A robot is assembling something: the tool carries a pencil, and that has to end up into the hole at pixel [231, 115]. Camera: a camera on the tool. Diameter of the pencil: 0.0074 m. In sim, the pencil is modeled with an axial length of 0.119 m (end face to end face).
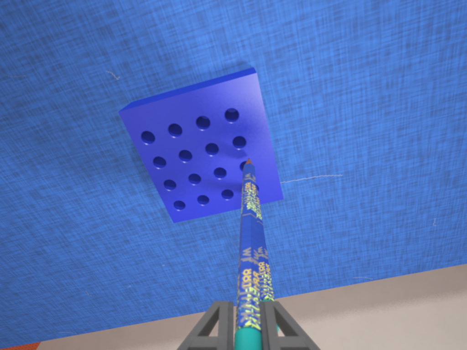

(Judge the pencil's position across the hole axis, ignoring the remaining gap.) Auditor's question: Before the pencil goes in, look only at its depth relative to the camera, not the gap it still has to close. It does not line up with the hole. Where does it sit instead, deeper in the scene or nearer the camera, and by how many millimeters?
Deeper in the scene, 27 mm
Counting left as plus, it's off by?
-9 mm
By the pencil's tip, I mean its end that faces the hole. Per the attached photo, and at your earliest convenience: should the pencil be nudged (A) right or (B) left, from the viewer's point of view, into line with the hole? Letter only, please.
B
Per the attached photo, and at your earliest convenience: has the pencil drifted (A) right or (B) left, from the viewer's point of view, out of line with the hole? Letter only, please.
A
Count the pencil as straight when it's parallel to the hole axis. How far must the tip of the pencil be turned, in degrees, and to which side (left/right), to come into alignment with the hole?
3.2 degrees, left
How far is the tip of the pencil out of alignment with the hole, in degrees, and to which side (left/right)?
3.2 degrees, right
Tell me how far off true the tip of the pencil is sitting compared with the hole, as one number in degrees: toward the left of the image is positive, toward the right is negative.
-3.2°
